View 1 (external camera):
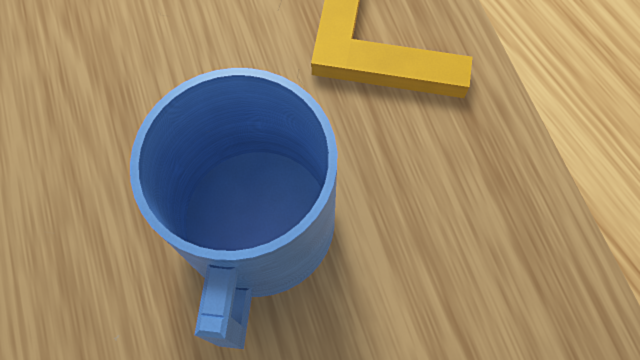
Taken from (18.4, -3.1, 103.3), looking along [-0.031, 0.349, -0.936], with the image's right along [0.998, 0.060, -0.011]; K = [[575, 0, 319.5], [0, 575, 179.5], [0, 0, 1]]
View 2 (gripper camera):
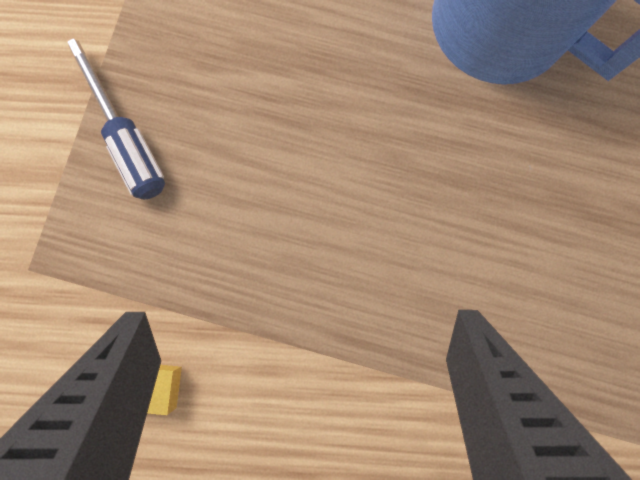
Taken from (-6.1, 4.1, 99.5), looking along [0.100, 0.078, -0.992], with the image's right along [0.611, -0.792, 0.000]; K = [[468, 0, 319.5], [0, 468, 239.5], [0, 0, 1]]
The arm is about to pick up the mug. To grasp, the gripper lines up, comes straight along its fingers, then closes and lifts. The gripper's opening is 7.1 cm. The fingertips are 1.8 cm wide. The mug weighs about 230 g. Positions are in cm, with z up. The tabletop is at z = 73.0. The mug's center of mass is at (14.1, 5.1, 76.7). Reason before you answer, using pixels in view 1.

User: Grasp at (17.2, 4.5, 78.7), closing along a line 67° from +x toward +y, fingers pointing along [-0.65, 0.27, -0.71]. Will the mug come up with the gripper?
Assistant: Open fingertips: (274, 284) and (345, 147)
Their height above the table: 5.7 cm
Way in: clear.
The fingers overlap it by 2.0 cm from their tips.
They meet a corner or a slope.
That's too steep for friction to hold.
Answer: No
